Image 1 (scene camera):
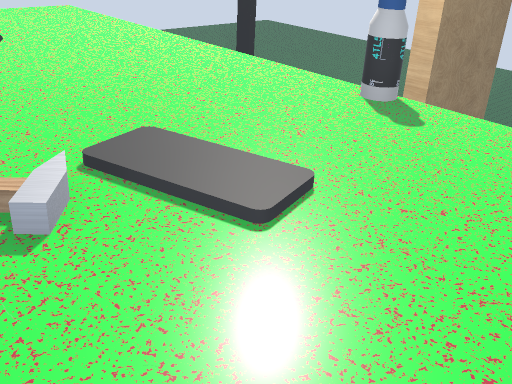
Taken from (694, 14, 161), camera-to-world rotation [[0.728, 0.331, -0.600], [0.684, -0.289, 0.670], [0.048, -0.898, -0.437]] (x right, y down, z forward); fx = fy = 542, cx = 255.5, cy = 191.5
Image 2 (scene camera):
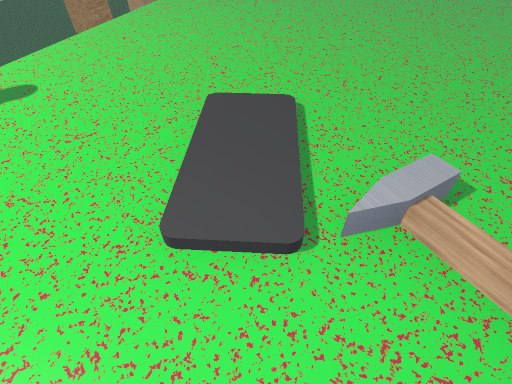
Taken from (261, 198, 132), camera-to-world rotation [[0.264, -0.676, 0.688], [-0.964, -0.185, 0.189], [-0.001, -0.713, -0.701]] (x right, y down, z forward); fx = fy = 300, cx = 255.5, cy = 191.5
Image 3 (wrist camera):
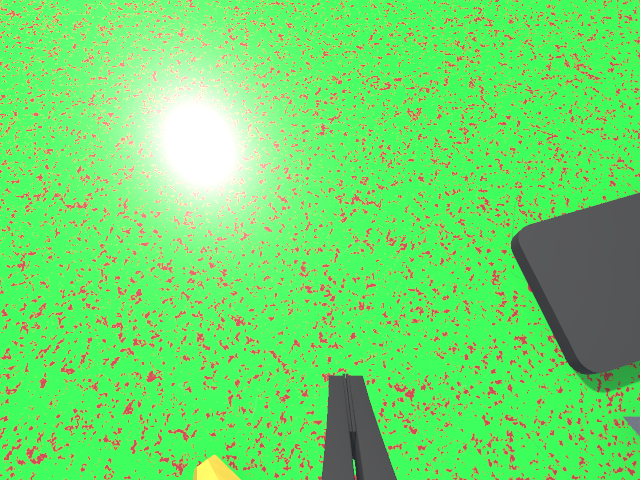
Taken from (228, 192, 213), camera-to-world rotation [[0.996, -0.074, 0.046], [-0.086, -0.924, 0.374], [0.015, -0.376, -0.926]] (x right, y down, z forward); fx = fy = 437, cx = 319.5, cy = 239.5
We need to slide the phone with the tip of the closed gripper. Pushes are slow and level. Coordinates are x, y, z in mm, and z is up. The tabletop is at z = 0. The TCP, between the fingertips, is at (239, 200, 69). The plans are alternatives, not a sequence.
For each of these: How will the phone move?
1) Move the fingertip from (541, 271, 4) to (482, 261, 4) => It slides along with almost no turn.
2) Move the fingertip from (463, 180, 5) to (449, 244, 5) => It slides, and turns counterclockwise by about 15° (seen from above).
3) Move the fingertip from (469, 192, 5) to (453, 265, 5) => It slides, and turns counterclockwise by about 25° (seen from above).
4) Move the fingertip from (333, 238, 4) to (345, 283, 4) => It slides, and turns clockwise by about 15° (seen from above).
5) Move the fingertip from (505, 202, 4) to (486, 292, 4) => It slides, and turns counterclockwise by about 35° (seen from above).
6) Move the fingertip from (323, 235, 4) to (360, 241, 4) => It slides along with almost no turn.
